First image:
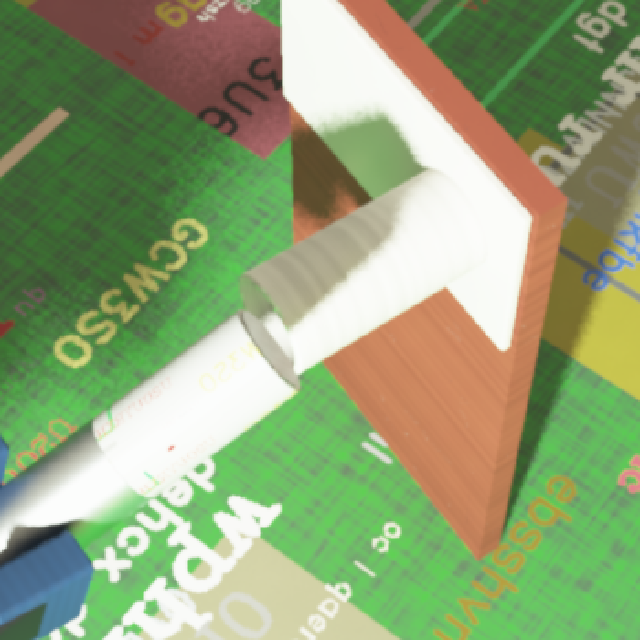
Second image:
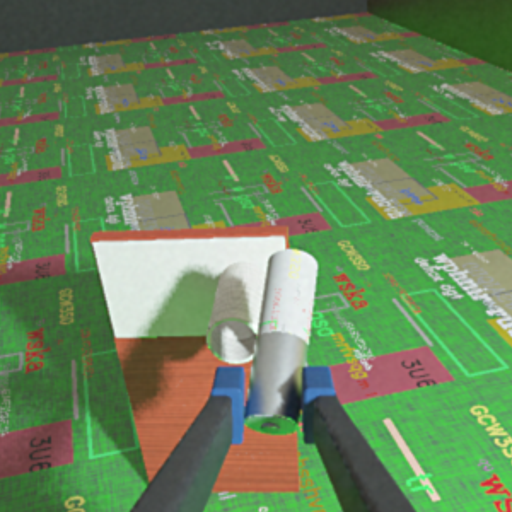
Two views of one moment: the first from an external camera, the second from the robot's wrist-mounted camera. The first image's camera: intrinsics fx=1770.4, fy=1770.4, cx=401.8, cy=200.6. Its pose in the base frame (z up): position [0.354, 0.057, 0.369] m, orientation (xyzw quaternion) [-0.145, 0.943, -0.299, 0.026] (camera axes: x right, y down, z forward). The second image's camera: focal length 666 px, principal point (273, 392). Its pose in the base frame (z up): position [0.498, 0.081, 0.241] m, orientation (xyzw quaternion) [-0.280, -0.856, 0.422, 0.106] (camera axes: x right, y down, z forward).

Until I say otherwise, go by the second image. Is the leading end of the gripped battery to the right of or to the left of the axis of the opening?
Right
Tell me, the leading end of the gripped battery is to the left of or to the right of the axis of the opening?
Right
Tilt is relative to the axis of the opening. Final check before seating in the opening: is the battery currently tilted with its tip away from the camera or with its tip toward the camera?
It is tilted with its tip 27.3° toward the camera.
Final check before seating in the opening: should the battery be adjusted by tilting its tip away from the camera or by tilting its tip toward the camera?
It should be adjusted by tilting its tip 27.3° away from the camera.
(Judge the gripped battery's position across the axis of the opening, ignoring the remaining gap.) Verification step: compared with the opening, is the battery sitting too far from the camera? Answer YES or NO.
NO
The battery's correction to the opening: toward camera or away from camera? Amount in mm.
Away from camera, 37.6 mm.
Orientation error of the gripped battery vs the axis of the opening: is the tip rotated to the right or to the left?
Right
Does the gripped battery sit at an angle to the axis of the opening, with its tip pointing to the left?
No
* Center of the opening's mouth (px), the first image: (268, 325)
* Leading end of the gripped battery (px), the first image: (271, 348)
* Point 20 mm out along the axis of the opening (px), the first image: (163, 385)
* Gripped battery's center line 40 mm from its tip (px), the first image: (49, 512)
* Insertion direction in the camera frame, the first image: [0.81, -0.46, 0.36]
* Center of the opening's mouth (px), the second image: (234, 341)
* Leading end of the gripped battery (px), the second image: (292, 263)
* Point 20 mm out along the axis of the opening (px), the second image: (228, 377)
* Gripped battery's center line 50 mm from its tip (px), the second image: (270, 425)
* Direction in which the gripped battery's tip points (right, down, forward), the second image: [0.12, -0.90, 0.41]
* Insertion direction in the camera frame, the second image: [0.05, -0.62, 0.78]
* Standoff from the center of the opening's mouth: 12.3 mm
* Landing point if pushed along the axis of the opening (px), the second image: (293, 244)
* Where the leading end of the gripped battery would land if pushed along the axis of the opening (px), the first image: (342, 306)
